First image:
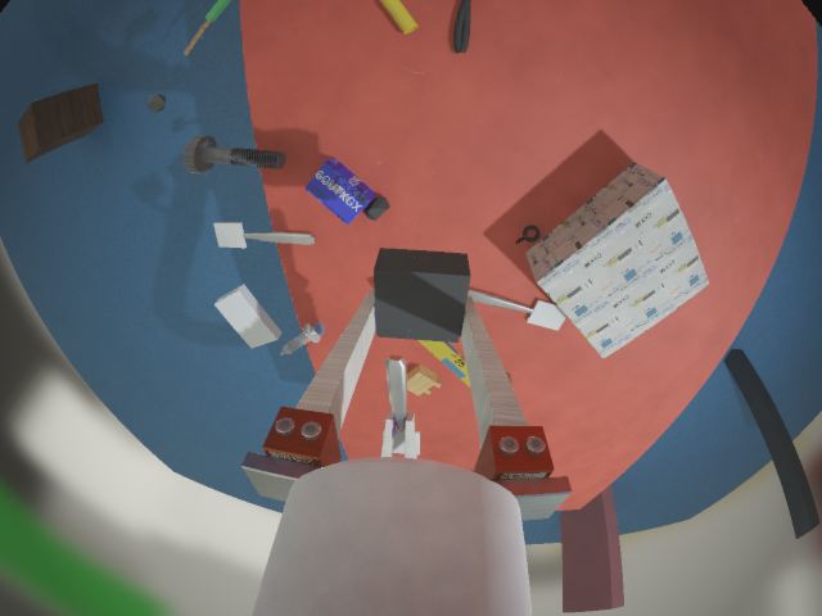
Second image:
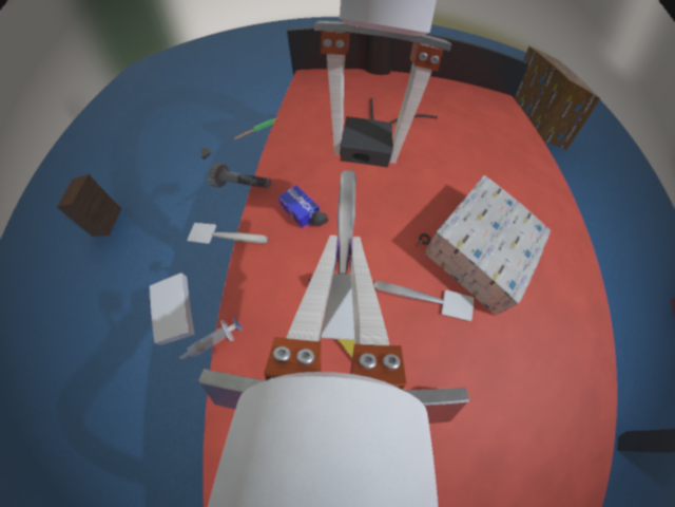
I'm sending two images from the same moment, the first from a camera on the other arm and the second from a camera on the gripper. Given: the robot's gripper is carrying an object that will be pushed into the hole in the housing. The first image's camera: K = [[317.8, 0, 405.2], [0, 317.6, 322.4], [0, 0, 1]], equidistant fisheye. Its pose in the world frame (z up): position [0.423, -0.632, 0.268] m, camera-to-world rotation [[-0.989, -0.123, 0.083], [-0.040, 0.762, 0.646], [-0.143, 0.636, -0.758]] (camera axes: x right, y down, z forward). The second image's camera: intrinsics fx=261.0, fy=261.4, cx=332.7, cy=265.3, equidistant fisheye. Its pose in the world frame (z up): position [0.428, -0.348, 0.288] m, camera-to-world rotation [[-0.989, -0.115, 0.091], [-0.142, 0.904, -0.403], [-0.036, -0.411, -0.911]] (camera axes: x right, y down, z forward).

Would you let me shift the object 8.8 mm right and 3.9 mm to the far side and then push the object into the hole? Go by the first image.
Not yet. Swing the object's back end 3° left and 2° to the far side, pivoting on its leading end. Roll it 2° clockwise, as seen from its back end. Then make that move, and push it straight in.
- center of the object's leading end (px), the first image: (395, 357)
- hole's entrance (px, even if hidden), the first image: (411, 326)
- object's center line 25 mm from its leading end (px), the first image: (397, 384)
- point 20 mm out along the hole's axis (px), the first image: (410, 350)
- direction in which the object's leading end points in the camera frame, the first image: [-0.03, -0.76, -0.65]
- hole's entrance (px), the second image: (360, 157)
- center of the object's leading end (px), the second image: (348, 171)
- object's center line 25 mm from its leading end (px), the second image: (347, 196)
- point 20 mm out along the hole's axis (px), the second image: (359, 174)
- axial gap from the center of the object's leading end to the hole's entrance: 22.1 mm
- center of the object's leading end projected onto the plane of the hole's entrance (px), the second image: (351, 152)
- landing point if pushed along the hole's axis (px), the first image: (395, 330)
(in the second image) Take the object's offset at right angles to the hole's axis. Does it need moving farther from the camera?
Yes.
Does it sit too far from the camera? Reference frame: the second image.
No.
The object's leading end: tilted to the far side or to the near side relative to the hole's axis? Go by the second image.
far side
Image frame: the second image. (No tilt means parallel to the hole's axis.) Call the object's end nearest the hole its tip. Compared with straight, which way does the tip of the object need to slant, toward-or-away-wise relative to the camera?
Toward the camera
